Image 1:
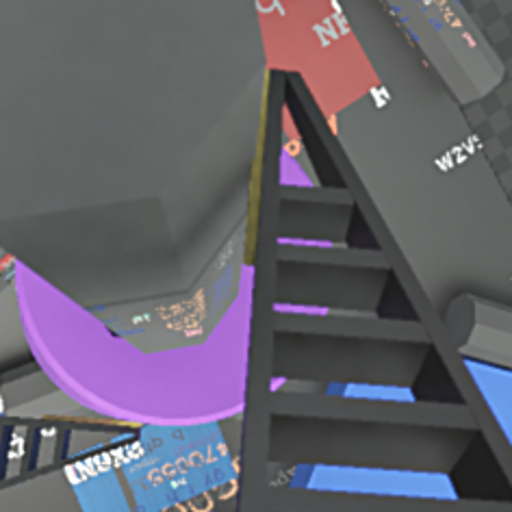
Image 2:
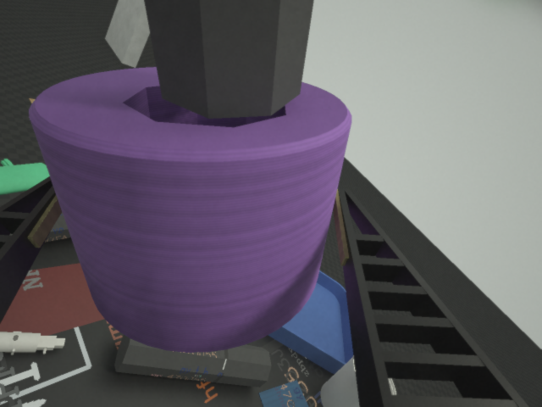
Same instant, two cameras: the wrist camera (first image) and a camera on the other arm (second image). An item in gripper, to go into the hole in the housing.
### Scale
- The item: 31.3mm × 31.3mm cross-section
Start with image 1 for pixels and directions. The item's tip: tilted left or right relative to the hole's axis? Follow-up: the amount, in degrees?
Right, 13°
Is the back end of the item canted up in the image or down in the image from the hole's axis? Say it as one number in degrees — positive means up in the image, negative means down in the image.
1
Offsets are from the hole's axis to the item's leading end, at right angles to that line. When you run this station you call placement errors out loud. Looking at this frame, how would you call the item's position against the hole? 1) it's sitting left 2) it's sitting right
2
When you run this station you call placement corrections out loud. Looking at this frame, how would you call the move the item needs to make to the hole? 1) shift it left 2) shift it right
1
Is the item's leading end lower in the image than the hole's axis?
Yes
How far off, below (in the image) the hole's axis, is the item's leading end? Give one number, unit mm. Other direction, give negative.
5
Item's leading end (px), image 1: [165, 278]
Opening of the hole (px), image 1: [156, 259]
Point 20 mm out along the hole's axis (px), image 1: [170, 244]
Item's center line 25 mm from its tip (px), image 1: [156, 257]
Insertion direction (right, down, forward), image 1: [-0.28, 0.34, 0.90]
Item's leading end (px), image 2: [230, 83]
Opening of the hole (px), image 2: [210, 100]
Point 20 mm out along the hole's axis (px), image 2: [207, 1]
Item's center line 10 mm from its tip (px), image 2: [229, 38]
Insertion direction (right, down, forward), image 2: [-0.07, 0.84, 0.54]
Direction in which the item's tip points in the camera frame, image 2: [-0.08, 0.70, 0.71]
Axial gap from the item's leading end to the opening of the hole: 4 mm
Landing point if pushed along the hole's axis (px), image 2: [230, 99]
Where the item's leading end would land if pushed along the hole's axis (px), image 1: [163, 280]
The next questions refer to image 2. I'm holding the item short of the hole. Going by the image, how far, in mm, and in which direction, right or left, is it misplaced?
5 mm, right
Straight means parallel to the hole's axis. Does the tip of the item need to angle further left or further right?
Further left
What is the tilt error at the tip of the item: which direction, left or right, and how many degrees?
Right, 2°
